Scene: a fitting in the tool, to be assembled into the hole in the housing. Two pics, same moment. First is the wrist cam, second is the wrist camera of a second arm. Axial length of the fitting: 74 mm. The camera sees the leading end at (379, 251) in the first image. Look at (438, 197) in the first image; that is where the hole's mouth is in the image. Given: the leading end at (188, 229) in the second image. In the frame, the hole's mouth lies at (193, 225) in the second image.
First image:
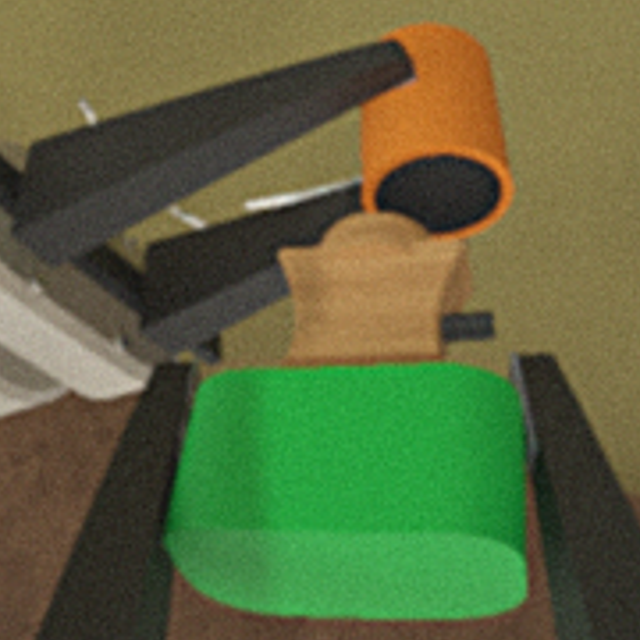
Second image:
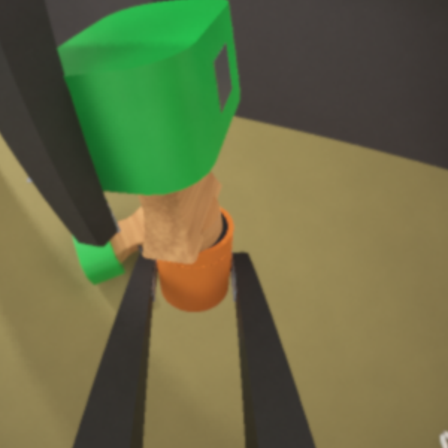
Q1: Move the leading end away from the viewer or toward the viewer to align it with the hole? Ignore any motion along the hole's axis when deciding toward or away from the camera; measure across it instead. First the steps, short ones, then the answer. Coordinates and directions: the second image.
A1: The second image: leading end at (188, 229), hole at (193, 225)
The first image: leading end at (379, 251), hole at (438, 197)
Let g be the gap along the axis, d the offset away from the second image's camera, and s the offset to the right in the second image
s ≈ -2.0 mm
In the second image it looks -1.6 mm out along the axis: 0.73 g + 0.68 d + 0.01 s = -1.6
In the first image it looks 10.2 mm out along the axis: 0.78 g - 0.22 d + 0.59 s = 10.2
Solving: g = 10.7 mm, d = -13.8 mm
Final answer: away

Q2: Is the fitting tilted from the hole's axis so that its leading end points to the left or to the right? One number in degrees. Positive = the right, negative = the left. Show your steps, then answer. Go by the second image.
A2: Leading end at (188, 229)
50 mm back along its center line: (157, 106)
If it were straight, that would be at (184, 100)
The difference has a component of 26.6 px to the left
At about 3.55 px/mm, that's 26.6 / 3.55 = 7.5 mm
Its back end leans asin(7.5 / 50) = 9° that way, so its leading end points to the right
Final answer: 9

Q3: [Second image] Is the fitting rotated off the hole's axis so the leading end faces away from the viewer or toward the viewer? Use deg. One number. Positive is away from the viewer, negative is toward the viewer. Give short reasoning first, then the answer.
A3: If it were straight, the fitting would be seen about 46° from end-on
It's seen about 44° from end-on
Its back end leans 46 - 44 = 2° toward the viewer, so its leading end points away from the viewer
Final answer: 2
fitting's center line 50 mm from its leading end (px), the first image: (358, 458)
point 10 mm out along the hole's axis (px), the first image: (442, 234)
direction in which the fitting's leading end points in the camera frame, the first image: [0.09, -0.64, 0.76]
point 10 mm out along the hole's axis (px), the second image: (193, 206)
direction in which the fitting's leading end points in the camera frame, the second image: [0.16, 0.79, 0.59]
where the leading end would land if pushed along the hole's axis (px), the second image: (188, 250)
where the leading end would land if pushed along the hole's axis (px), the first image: (378, 212)
